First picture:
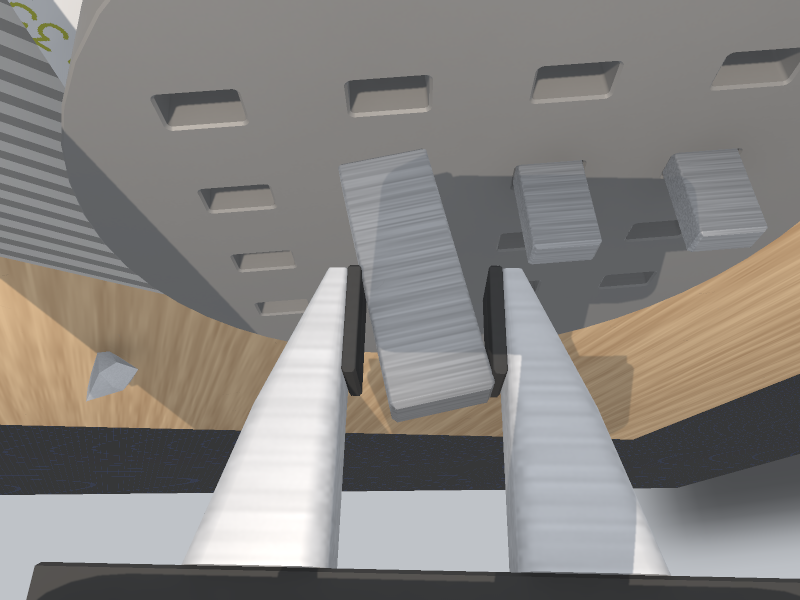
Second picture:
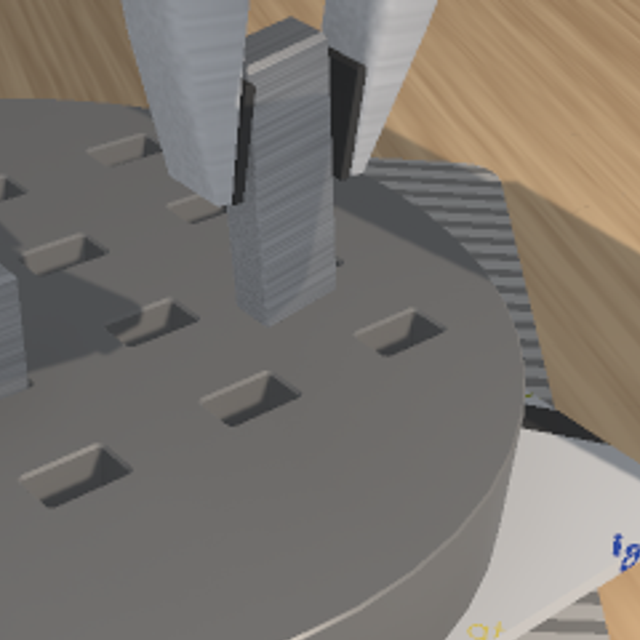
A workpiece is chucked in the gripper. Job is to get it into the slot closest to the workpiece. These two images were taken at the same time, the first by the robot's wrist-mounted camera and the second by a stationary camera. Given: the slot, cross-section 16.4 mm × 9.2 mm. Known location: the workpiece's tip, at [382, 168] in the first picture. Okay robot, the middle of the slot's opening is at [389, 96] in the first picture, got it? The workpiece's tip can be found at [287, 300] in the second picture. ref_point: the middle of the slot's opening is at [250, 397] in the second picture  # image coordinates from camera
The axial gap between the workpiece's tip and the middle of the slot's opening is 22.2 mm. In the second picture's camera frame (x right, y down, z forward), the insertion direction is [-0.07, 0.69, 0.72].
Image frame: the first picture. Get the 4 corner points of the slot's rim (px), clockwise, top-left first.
[346, 83], [430, 76], [429, 109], [350, 115]
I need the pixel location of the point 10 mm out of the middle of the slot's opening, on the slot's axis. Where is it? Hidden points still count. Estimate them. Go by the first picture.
[392, 135]
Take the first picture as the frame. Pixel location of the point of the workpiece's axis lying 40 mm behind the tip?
[435, 374]
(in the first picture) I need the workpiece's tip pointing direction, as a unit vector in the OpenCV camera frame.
[-0.21, -0.88, 0.43]
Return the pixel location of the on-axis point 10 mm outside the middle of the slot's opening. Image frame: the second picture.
[252, 351]
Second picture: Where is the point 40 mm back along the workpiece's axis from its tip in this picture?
[271, 74]
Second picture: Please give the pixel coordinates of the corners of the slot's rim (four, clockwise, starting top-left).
[199, 400], [269, 370], [300, 394], [231, 425]
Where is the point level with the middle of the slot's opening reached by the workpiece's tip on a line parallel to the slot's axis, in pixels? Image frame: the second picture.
[281, 407]
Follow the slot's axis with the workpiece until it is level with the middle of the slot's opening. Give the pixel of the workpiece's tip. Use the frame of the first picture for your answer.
[375, 76]
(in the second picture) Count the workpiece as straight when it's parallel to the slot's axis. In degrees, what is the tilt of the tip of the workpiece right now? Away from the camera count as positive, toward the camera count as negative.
+5°
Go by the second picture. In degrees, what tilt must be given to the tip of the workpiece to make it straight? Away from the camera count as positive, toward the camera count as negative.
-5°
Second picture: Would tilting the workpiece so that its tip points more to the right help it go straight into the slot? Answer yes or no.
no
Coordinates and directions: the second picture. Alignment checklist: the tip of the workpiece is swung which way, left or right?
right
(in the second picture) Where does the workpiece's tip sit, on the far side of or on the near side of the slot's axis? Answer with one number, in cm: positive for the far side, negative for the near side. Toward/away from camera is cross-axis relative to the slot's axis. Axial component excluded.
-0.26
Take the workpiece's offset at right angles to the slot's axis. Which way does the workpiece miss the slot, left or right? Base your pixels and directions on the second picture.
right
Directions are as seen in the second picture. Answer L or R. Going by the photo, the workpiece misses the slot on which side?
R
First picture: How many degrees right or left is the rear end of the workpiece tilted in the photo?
8° right.
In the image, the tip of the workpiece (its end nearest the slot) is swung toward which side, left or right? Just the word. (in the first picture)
left
